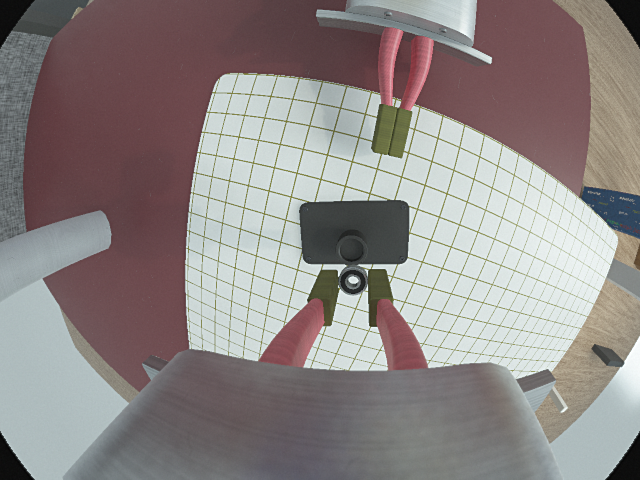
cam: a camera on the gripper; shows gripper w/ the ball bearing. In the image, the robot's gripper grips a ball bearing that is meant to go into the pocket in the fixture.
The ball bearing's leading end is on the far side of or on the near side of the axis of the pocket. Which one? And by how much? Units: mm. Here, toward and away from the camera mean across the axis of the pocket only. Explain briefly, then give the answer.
Leading end at (353, 278), pocket at (351, 251)
Gap along the axis ≈ 41.5 mm
Pushed straight in, it lands at (355, 256)
Its miss has a component of 4.4 px to the far side
Scale that way ≈ 1.26 px/mm
Offset = 4.4 / 1.26 = 3.5 mm
Final answer: far side, 3.5 mm

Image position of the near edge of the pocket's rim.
(352, 239)

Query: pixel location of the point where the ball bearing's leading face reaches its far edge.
(351, 291)

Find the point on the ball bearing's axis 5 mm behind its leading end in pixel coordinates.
(353, 281)

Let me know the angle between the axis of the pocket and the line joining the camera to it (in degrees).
18 deg

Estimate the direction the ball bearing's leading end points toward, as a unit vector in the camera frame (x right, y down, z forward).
[0.20, -0.16, 0.97]

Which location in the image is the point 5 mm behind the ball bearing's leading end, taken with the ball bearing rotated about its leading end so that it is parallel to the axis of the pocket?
(353, 282)

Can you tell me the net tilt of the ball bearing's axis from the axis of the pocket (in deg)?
6 deg
